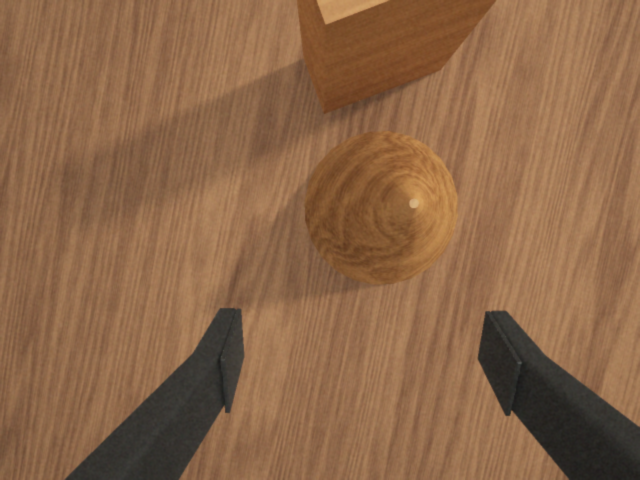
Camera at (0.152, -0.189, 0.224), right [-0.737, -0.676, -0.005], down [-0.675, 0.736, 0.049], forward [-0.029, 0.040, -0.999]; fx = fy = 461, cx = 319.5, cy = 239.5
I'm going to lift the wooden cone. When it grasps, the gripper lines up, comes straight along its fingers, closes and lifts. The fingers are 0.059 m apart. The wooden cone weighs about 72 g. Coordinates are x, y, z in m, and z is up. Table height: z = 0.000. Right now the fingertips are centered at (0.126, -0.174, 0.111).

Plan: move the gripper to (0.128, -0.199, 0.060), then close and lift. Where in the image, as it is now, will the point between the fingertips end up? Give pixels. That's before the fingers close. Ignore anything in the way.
(392, 241)

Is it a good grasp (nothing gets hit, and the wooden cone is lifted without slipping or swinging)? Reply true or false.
false

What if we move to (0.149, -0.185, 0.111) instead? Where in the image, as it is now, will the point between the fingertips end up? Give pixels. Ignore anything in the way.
(322, 236)

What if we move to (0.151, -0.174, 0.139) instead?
(273, 279)

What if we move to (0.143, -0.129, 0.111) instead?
(188, 416)

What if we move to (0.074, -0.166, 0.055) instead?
(435, 406)

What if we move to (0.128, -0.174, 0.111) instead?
(355, 328)

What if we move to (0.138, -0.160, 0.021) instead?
(302, 286)

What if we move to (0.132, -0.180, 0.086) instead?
(354, 284)
